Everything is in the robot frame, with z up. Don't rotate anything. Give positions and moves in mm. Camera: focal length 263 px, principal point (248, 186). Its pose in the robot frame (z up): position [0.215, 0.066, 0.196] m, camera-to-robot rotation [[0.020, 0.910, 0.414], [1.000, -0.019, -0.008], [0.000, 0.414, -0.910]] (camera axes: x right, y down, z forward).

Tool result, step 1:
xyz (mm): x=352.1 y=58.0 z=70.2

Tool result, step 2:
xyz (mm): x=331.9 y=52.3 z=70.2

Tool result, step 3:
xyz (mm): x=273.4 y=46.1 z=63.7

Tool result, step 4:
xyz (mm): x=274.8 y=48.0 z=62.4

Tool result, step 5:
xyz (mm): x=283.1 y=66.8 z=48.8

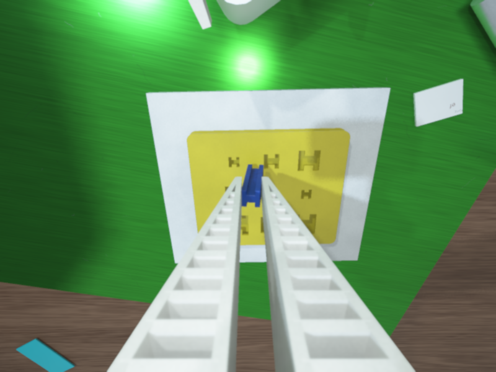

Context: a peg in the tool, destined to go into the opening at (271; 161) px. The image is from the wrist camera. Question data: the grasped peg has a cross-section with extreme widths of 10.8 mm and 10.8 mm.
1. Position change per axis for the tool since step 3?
x=9.7 y=20.7 z=-14.9
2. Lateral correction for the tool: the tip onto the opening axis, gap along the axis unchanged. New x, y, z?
x=278.7 y=78.3 z=48.8
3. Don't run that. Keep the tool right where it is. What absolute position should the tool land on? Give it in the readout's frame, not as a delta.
x=283.1 y=66.8 z=48.8
